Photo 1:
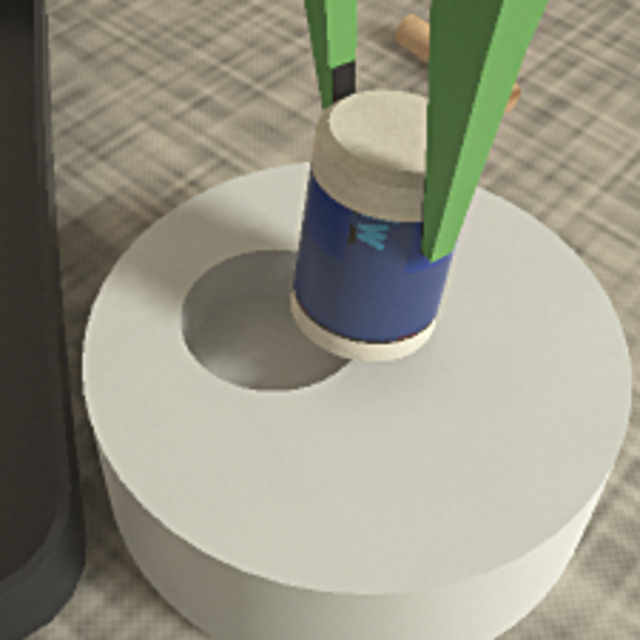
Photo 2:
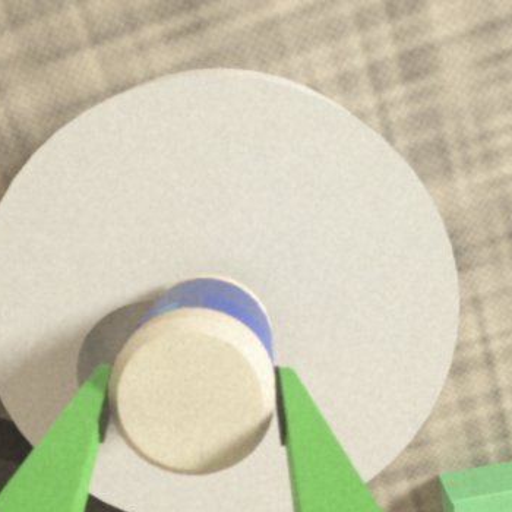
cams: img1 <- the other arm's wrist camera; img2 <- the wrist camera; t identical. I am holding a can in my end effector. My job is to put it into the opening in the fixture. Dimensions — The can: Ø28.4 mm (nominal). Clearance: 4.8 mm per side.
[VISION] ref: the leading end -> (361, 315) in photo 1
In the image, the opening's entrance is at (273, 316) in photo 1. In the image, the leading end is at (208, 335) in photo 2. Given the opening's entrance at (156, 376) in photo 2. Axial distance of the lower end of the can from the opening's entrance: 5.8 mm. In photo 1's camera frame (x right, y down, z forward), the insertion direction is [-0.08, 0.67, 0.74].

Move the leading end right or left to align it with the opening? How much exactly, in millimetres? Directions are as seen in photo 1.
17.6 mm left
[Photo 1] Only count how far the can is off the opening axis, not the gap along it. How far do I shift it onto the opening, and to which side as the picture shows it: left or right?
17.6 mm to the left
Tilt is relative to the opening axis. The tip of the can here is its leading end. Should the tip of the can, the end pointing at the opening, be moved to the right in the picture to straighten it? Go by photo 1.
Yes
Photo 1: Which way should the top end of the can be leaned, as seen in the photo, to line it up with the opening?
Left
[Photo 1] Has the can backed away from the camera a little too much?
No
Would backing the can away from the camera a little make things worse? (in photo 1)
No
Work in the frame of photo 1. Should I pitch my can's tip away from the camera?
Yes.
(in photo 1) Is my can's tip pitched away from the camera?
No.
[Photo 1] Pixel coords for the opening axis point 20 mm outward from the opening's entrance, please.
(273, 247)
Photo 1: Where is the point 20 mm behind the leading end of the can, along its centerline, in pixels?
(377, 238)
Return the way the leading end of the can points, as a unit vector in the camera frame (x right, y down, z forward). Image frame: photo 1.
[-0.17, 0.73, 0.66]
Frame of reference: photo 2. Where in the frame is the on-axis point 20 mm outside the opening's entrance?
(146, 415)
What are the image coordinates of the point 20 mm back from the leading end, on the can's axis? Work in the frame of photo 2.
(201, 360)
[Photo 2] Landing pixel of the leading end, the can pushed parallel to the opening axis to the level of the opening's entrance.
(209, 326)
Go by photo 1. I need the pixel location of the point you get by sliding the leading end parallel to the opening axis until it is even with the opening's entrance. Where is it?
(360, 335)
